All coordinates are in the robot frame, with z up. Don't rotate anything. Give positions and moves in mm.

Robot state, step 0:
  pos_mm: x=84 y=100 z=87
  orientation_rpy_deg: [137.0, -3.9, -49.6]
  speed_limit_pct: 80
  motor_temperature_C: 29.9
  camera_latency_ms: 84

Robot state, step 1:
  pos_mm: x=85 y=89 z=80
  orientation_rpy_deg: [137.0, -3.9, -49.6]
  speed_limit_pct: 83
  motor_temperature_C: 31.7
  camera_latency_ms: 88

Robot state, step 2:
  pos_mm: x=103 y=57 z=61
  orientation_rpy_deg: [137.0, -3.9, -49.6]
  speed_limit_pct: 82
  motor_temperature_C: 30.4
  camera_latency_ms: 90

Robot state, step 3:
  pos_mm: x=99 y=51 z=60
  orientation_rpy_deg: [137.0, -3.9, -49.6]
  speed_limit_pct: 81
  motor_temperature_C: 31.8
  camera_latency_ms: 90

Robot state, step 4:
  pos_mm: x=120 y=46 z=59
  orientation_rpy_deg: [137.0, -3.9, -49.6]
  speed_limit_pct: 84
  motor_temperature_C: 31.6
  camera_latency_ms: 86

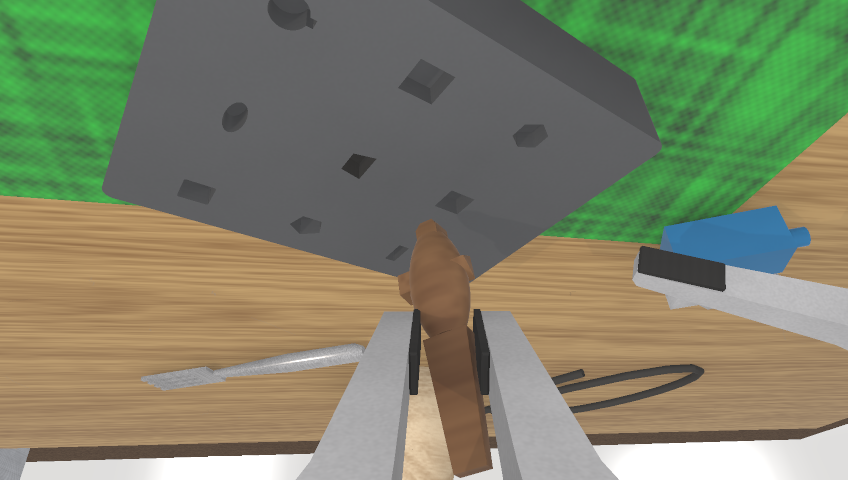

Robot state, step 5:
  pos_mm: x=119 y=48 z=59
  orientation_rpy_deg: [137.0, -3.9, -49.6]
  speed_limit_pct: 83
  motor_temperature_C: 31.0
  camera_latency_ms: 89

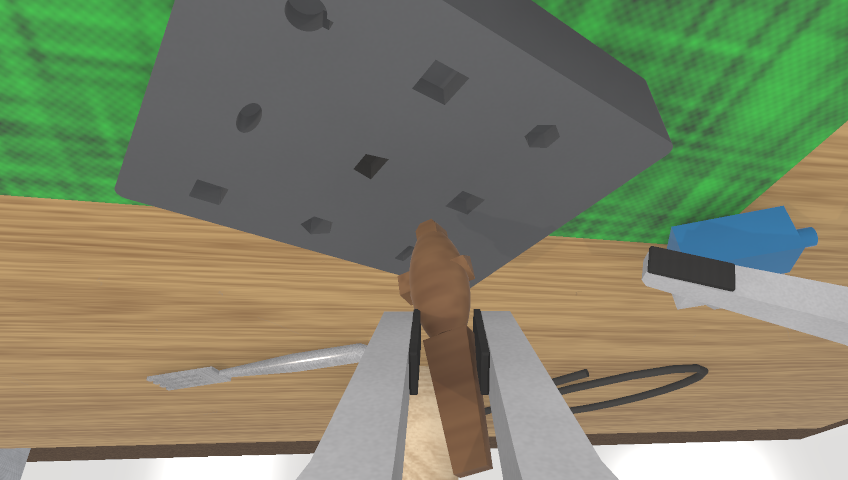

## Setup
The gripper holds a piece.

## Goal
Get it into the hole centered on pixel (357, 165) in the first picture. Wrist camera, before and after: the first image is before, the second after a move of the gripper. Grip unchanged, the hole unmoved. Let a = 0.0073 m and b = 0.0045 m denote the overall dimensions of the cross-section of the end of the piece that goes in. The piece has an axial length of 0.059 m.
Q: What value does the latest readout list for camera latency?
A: 89 ms

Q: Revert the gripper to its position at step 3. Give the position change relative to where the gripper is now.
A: x=-20 y=3 z=1

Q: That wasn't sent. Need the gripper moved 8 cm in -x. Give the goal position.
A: x=39 y=48 z=59
